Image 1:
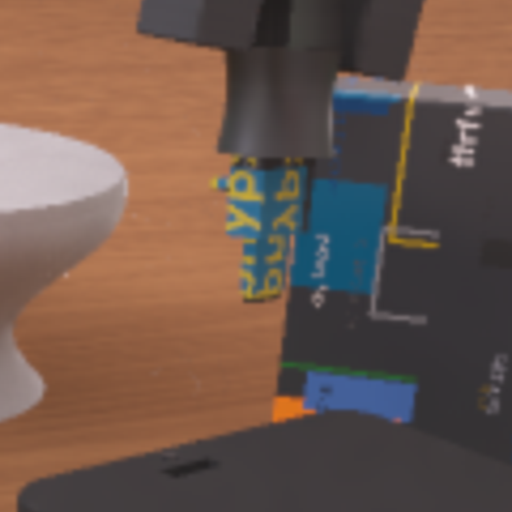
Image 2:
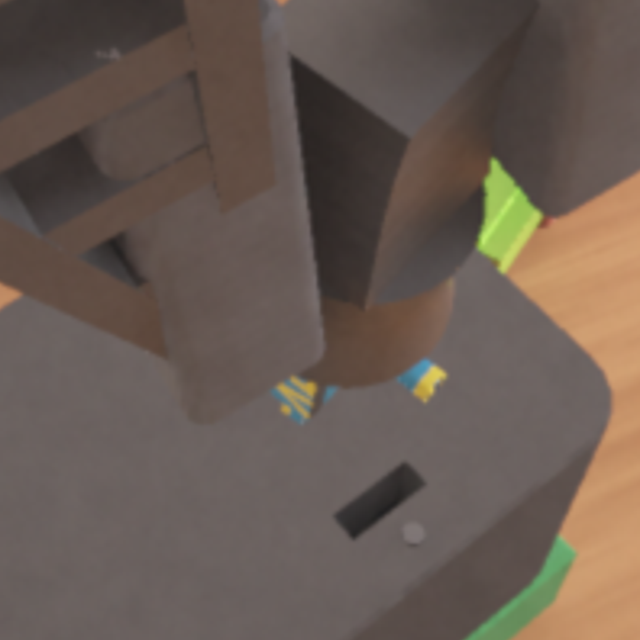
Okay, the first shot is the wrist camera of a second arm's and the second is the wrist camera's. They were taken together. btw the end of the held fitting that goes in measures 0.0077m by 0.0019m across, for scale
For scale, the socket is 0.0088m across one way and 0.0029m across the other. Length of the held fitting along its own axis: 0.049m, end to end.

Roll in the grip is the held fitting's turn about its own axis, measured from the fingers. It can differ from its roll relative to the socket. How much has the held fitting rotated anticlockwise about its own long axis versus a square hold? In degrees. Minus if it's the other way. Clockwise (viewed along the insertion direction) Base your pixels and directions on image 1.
19

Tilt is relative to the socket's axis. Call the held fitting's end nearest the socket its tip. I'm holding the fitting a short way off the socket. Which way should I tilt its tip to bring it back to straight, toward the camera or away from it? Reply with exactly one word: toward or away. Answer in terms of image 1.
away

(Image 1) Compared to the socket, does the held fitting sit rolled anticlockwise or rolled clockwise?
Anticlockwise

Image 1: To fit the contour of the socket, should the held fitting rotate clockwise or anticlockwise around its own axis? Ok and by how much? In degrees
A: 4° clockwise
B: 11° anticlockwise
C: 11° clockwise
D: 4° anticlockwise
C

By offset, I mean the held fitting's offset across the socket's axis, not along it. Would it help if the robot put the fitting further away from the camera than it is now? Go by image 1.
No

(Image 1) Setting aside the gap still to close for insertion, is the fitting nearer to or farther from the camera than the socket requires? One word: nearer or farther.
farther

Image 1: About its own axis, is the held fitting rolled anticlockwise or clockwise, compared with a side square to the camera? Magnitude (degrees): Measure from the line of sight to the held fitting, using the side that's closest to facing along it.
Can't tell exactly from this view: probably between 58° clockwise and 25° clockwise. A closer look or another angle would help.

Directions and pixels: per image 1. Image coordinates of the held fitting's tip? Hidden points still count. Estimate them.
[262, 300]

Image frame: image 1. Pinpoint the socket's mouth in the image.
[191, 467]

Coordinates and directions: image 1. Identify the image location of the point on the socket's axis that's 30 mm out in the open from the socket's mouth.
[214, 239]

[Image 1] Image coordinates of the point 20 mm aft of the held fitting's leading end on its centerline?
[275, 136]

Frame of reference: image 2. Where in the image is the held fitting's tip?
[321, 390]

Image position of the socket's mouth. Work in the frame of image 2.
[380, 499]

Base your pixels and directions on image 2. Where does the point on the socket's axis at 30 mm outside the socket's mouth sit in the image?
[422, 320]

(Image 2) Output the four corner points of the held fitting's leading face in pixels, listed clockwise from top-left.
[338, 358], [352, 369], [304, 423], [289, 412]

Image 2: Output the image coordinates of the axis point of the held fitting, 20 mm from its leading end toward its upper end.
[348, 272]

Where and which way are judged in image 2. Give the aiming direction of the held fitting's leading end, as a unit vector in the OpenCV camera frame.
[-0.06, 0.53, 0.85]

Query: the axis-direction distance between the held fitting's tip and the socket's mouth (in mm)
22.2 mm

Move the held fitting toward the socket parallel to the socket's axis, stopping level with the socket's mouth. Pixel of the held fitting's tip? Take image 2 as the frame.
[302, 515]

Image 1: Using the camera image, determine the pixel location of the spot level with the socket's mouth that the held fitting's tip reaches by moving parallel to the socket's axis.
[243, 466]
